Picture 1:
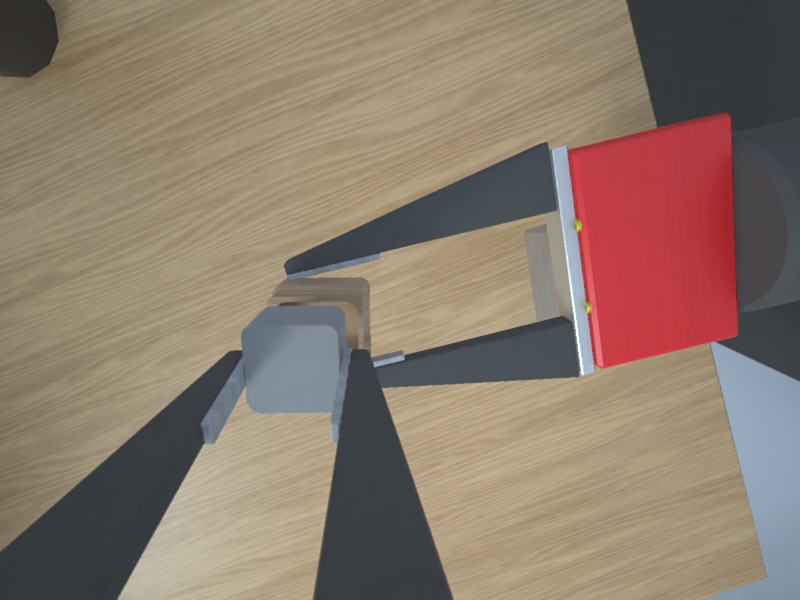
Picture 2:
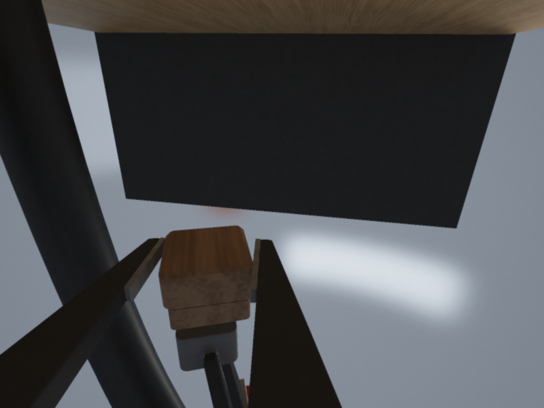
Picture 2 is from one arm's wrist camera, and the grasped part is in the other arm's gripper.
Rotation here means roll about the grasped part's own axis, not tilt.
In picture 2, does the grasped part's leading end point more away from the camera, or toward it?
toward
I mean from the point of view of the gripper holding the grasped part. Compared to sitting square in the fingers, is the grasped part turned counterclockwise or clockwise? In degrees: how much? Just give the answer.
0°
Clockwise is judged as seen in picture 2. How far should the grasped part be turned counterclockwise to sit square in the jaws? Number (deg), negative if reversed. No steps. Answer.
0
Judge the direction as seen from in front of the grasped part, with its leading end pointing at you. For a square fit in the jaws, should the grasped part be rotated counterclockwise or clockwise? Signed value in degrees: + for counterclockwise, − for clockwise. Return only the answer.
0
